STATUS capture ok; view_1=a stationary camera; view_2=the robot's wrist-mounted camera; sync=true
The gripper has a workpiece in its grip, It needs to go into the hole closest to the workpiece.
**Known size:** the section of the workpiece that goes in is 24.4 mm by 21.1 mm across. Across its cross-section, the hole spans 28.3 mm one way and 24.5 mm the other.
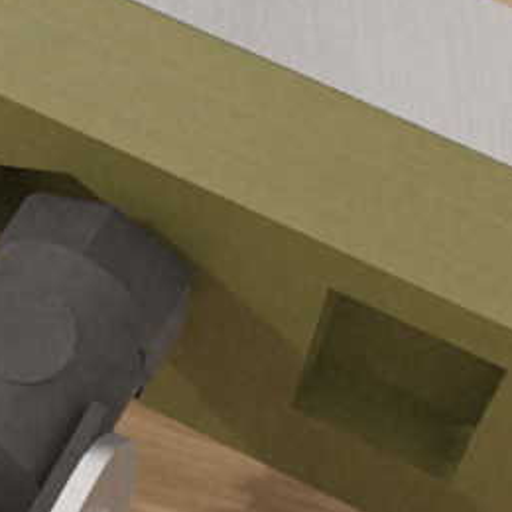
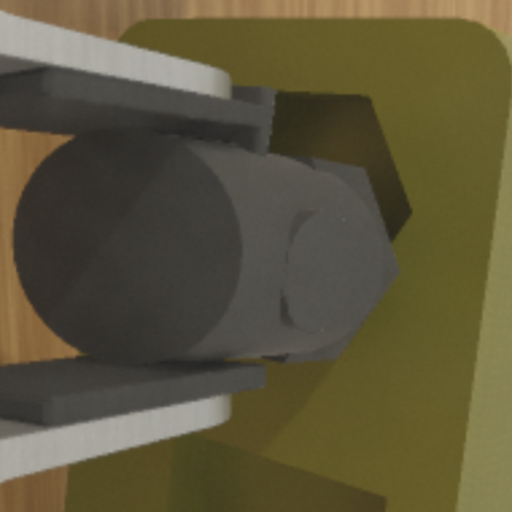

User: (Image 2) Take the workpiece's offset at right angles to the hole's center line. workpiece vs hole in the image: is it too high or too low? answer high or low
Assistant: low

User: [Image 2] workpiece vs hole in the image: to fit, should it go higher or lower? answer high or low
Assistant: high

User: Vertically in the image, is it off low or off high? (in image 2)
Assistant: Low

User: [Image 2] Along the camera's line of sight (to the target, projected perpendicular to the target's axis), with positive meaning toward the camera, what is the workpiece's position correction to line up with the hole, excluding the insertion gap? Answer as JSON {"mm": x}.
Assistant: {"mm": -2}

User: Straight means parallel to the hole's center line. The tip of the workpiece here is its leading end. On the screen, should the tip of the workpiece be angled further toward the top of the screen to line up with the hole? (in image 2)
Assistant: Yes
